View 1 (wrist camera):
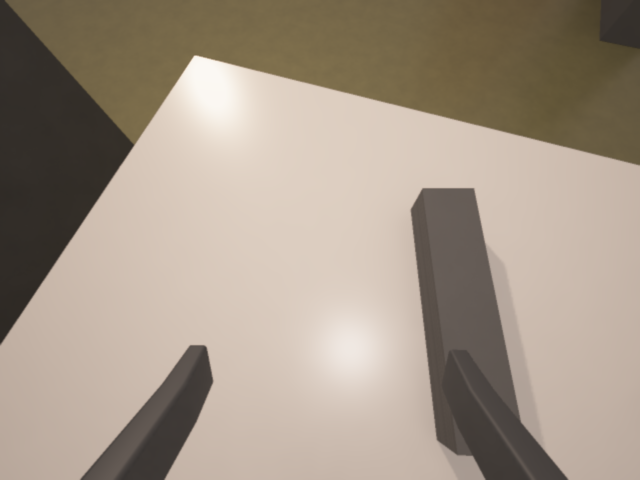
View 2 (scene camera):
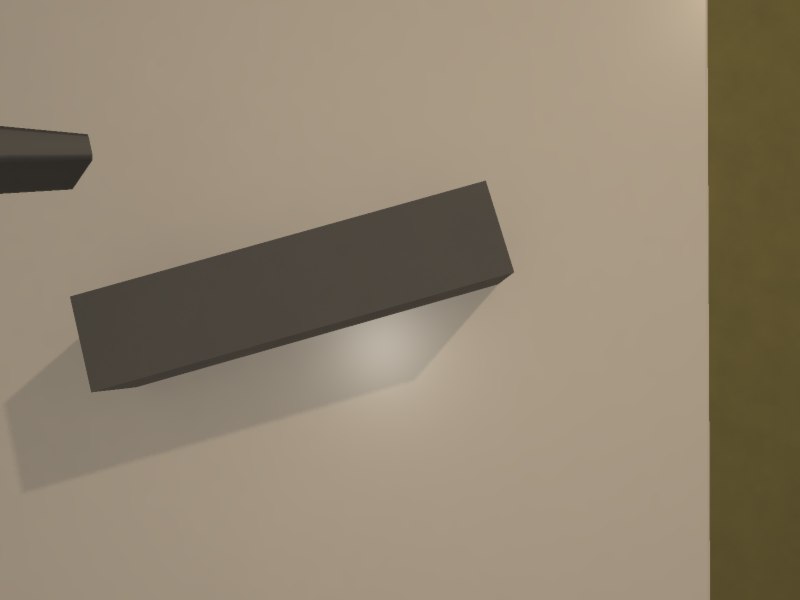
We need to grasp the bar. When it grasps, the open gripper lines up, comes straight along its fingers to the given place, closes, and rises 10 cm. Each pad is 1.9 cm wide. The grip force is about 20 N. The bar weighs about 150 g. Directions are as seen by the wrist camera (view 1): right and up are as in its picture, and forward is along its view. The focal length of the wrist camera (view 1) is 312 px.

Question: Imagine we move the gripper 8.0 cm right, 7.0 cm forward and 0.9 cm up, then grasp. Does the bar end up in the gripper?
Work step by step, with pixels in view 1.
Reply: Open fingertips: (383, 303) and (531, 305)
Their height above the table: 2.4 cm
Way in: clear.
The fingers overlap it by 2.1 cm from their tips.
Width at the pads: 3.3 cm
Once gripped, the pads press on it head-on.
Weight: about 150 g
Center of mass: (456, 306)
The pads can hold that.
Answer: Yes

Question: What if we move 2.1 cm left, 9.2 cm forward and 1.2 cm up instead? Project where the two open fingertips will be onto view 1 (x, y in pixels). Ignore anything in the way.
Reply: (227, 292) and (358, 294)

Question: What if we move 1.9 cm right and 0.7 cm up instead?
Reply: (259, 347) and (495, 351)

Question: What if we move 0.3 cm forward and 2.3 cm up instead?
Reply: (213, 302) and (441, 306)

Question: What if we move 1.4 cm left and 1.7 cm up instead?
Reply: (172, 320) and (407, 323)

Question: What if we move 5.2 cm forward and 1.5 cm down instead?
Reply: (244, 353) and (405, 356)

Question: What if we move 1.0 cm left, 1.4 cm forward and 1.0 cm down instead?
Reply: (197, 374) and (406, 378)

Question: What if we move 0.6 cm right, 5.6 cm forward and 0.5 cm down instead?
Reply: (255, 333) and (415, 336)
